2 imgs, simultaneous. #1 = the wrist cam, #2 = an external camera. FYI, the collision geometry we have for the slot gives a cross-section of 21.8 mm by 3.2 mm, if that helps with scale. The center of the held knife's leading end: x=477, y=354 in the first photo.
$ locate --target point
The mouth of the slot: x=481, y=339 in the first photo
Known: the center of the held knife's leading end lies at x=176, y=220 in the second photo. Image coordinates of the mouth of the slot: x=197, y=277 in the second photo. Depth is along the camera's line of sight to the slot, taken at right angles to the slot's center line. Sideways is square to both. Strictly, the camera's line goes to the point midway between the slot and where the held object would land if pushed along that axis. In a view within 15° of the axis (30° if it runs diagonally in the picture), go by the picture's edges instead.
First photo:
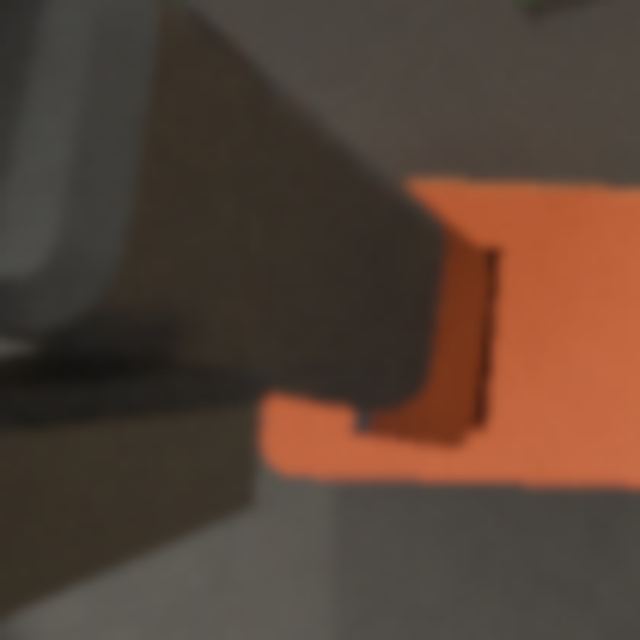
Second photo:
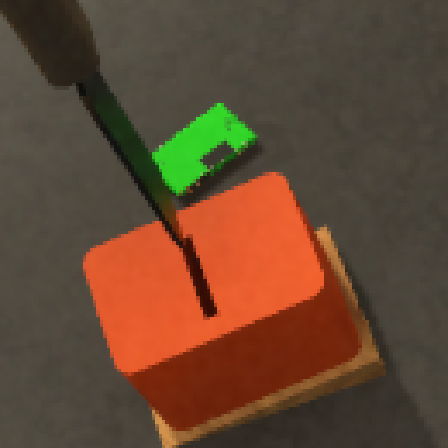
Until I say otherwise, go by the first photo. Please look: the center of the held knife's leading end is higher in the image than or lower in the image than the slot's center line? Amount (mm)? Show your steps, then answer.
Leading end at x=477, y=354, slot at x=481, y=339
Gap along the axis ≈ 27.5 mm
Pushed straight in, it lands at x=511, y=351
Its miss has a component of 11.5 px down in the image
Scale that way ≈ 8.61 px/mm
Offset = 11.5 / 8.61 = 1.3 mm
Final answer: lower, 1.3 mm
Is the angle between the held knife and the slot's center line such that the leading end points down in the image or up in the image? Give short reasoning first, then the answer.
Leading end at x=477, y=354
50 mm back along its center line: x=397, y=315
If it were straight, that would be at x=390, y=363
The difference has a component of 47.6 px up in the image
At about 12.26 px/mm, that's 47.6 / 12.26 = 3.9 mm
Its back end leans asin(3.9 / 50) = 4° that way, so its leading end points down in the image
Final answer: down
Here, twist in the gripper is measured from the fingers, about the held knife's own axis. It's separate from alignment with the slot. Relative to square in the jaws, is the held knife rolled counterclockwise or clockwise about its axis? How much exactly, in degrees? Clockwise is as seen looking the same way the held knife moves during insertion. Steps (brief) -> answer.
Across its leading end, its midline runs from x=468, y=430 to x=486, y=280
Square in the fingers, that would run from x=471, y=430 to x=484, y=280
So it's rolled about 2° clockwise
Final answer: clockwise, 2°
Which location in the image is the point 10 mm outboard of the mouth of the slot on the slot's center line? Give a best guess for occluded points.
x=468, y=340
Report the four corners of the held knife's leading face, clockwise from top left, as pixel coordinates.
x=483, y=280, x=490, y=280, x=472, y=430, x=465, y=429
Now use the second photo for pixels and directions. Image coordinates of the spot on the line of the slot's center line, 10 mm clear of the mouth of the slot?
x=184, y=258
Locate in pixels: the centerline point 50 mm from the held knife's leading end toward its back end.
x=91, y=86
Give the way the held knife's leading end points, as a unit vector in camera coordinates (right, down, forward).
[0.20, 0.47, 0.86]
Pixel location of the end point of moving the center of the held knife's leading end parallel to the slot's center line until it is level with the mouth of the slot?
x=214, y=275
